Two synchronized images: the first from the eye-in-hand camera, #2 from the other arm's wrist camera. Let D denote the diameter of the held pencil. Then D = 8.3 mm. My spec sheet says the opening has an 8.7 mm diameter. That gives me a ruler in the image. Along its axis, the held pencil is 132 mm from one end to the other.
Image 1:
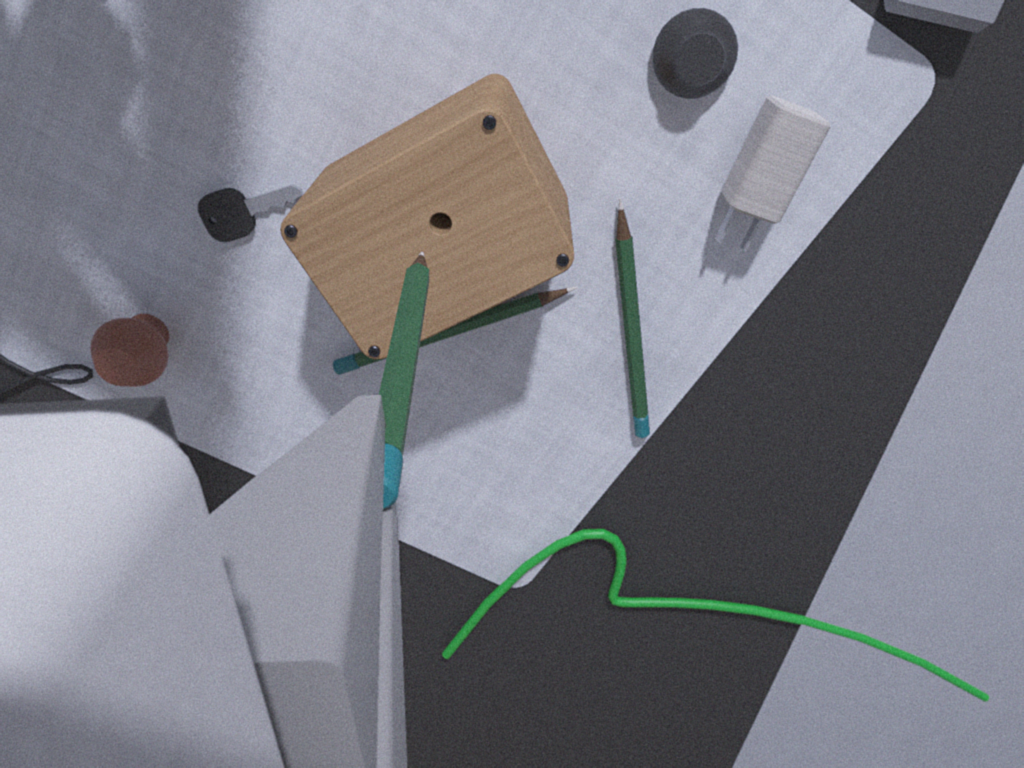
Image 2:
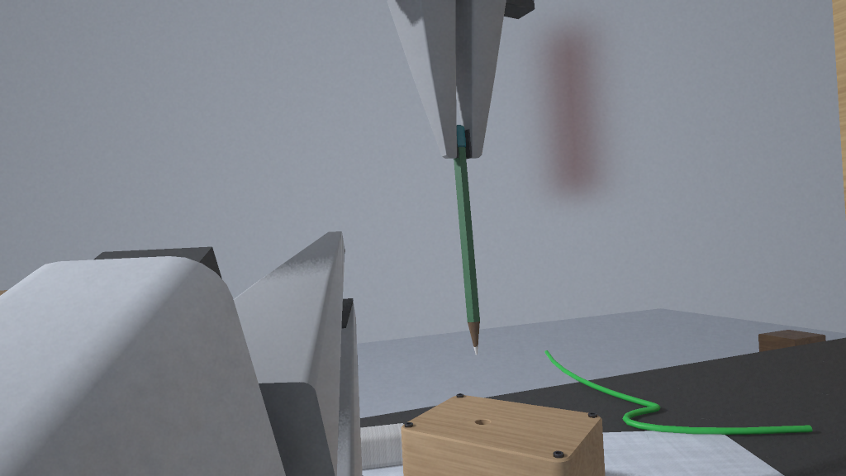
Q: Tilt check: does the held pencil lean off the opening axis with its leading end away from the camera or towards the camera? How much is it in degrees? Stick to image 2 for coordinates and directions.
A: Towards, 2 degrees
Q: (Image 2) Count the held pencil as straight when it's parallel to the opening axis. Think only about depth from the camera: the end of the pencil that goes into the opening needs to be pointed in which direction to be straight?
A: Away from the camera
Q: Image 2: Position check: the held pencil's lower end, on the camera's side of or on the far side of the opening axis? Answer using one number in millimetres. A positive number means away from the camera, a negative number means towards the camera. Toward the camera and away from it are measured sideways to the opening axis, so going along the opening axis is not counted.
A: -4
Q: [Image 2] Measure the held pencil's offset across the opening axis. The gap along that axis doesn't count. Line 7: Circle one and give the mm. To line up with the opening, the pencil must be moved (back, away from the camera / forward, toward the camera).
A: Back, away from the camera, 4 mm
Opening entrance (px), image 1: (440, 223)
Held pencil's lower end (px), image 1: (422, 253)
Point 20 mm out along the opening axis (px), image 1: (435, 242)
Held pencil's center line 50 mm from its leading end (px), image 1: (410, 316)
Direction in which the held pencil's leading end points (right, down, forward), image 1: [-0.03, -0.50, 0.86]
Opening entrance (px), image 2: (483, 421)
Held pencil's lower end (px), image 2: (476, 354)
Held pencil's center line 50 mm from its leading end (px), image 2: (469, 266)
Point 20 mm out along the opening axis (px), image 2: (481, 386)
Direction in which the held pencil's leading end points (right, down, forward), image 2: [0.08, 1.00, -0.06]
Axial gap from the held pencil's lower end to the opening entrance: 39 mm
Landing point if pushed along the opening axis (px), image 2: (480, 424)
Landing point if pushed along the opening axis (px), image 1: (434, 215)
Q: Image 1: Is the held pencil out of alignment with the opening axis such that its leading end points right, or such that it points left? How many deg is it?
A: Left, 3 degrees
